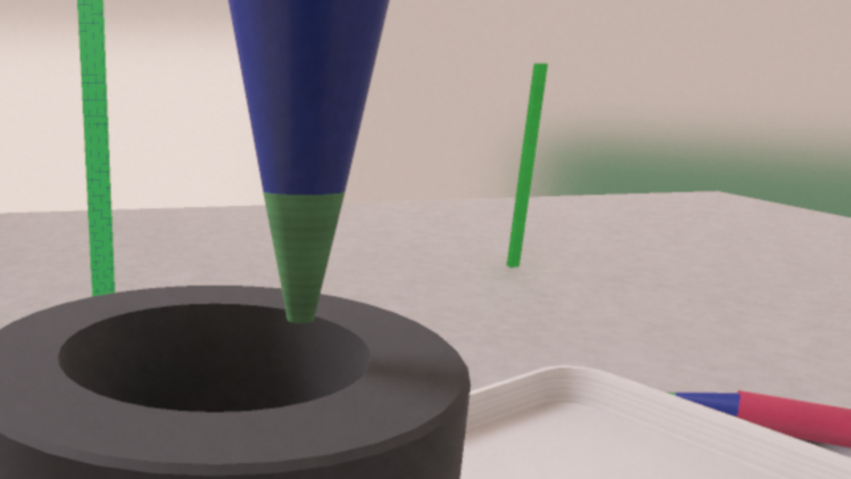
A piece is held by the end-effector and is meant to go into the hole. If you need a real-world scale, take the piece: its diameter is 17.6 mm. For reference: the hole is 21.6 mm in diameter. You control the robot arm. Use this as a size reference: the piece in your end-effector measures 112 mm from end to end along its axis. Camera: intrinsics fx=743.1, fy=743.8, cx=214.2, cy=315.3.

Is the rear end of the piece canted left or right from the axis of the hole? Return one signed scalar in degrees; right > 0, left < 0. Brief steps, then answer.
Leading end at [300, 319]
10 mm back along its center line: [304, 167]
If it were straight, that would be at [306, 167]
The difference has a component of 1.6 px left
At about 15.97 px/mm, that's 1.6 / 15.97 = 0.1 mm
Its rear end leans asin(0.1 / 10) = 1° that way, so its leading end points right
So: -1

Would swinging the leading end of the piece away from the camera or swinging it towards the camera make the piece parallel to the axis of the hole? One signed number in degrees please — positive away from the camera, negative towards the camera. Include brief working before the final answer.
If it were straight, the piece would be seen about 72° from end-on
It's seen about 75° from end-on
Its rear end leans 75 - 72 = 3° away from the camera, so its leading end points towards the camera
So: 3

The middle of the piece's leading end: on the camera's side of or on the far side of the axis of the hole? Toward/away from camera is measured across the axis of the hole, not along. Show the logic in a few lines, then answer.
Leading end at [300, 319], hole at [214, 347]
Gap along the axis ≈ 2.6 mm
Pushed straight in, it lands at [299, 356]
Its miss has a component of 7.9 px towards the camera
Scale that way ≈ 5.02 px/mm
Offset = 7.9 / 5.02 = 1.6 mm
So: Camera's side
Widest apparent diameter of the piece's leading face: 26 px
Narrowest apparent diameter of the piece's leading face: 7 px
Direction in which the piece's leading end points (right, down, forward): [0.01, 0.97, 0.26]
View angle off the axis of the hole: 70°
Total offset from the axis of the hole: 6.1 mm
